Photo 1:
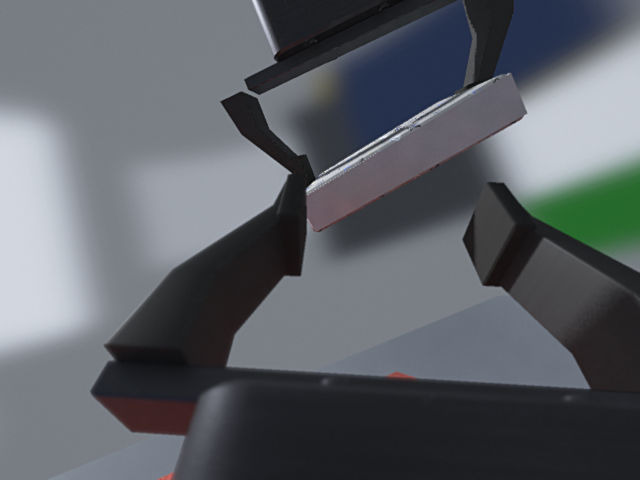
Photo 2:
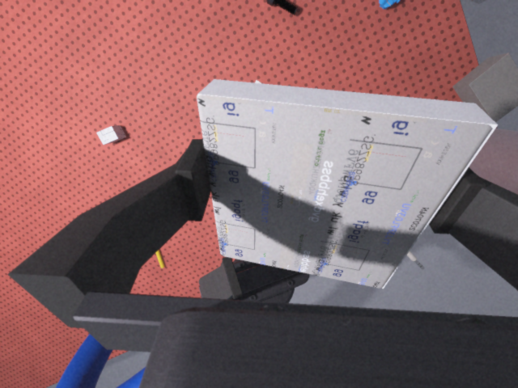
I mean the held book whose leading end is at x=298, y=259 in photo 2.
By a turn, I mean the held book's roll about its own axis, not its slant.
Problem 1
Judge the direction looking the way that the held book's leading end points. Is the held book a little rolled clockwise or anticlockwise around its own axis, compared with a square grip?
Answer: clockwise
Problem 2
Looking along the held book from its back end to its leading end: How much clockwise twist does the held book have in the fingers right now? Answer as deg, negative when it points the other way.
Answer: +10
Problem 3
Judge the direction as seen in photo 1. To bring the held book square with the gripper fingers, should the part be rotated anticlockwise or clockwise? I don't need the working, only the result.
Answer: clockwise
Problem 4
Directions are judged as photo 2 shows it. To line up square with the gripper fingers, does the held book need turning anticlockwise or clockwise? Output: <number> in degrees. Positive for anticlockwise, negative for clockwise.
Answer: +10
